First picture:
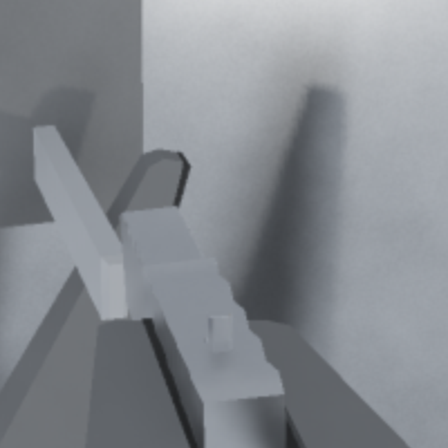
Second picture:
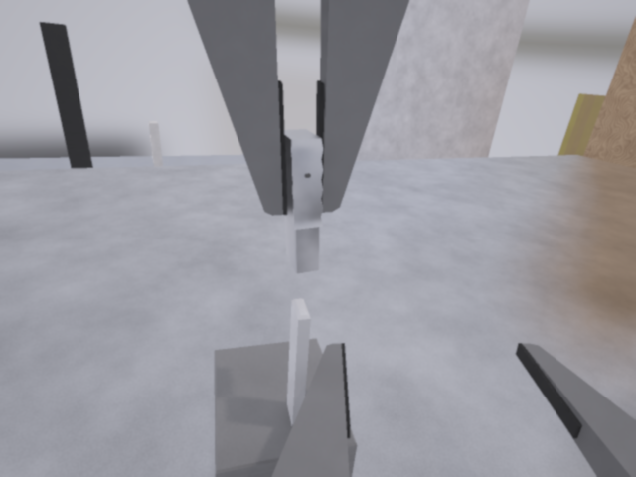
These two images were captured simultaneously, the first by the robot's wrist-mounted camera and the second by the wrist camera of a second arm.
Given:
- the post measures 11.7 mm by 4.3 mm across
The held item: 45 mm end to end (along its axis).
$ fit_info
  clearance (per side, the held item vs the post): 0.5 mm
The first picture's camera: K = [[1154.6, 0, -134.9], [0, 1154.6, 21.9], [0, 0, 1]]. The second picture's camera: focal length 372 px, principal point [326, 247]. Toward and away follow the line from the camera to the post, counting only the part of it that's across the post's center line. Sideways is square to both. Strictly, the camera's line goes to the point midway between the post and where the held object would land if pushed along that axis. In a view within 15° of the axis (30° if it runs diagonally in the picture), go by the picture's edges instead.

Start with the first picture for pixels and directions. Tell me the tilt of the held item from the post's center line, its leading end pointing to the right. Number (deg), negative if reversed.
3.8
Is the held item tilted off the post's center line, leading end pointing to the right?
yes
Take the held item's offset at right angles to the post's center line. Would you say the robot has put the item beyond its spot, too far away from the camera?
No
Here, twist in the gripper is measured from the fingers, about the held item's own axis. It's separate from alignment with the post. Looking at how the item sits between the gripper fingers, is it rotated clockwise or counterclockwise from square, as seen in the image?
Counterclockwise
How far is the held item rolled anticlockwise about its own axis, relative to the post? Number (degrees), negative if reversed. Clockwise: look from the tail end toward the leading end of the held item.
2.5
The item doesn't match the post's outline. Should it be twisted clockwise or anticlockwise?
clockwise
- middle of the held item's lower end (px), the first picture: [151, 256]
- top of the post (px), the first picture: [116, 290]
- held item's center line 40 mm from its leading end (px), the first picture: [233, 436]
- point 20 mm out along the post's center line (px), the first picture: [155, 365]
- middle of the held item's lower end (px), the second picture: [302, 261]
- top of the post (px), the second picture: [301, 306]
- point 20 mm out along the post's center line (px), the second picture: [304, 254]
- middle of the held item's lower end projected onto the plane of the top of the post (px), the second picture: [300, 287]
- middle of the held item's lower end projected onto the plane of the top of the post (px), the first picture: [130, 221]
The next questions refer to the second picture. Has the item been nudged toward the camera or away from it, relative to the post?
Away from it
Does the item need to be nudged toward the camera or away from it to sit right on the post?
Toward it
